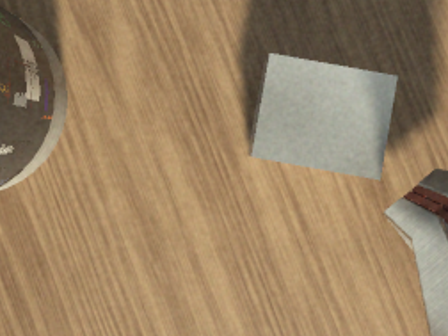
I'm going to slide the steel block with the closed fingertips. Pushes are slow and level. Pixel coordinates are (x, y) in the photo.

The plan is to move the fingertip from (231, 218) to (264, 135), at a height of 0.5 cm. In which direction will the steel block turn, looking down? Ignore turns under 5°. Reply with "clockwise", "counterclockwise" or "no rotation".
clockwise
